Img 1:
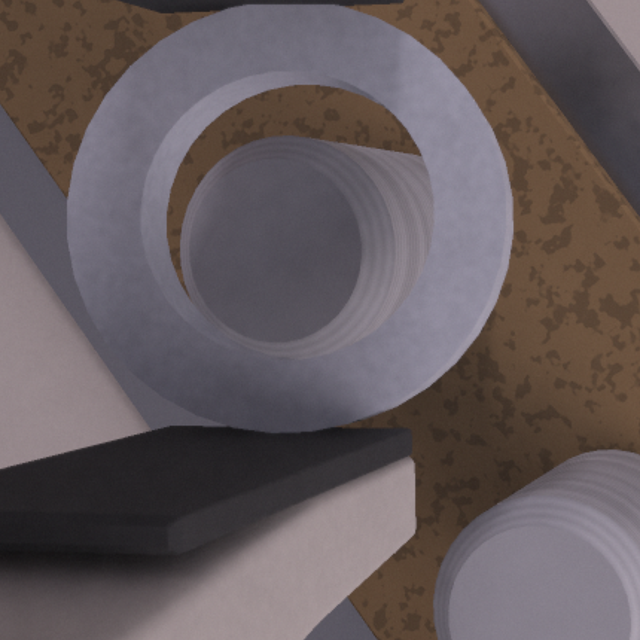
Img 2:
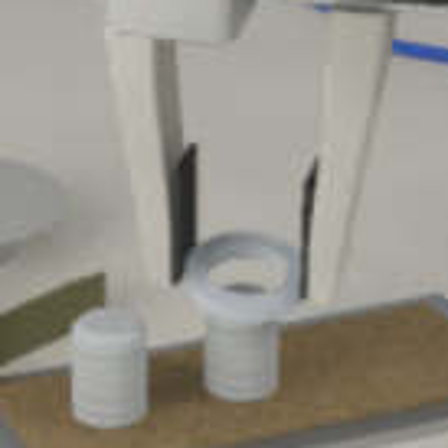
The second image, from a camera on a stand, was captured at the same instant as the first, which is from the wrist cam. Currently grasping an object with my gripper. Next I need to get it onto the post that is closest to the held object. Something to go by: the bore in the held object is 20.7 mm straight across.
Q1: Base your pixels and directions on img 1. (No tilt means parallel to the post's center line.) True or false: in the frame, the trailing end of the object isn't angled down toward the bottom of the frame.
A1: True

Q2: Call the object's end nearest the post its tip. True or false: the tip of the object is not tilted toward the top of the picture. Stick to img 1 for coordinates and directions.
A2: True

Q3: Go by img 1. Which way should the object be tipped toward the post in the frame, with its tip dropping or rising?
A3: rising

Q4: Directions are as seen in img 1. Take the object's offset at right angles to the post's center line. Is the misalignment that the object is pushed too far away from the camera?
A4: No

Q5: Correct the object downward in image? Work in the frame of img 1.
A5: Yes

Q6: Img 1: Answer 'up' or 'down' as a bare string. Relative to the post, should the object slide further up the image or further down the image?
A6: down

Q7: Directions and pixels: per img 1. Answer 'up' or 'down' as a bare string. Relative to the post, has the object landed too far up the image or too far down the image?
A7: up

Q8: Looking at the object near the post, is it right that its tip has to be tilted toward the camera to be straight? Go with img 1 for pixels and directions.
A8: Yes
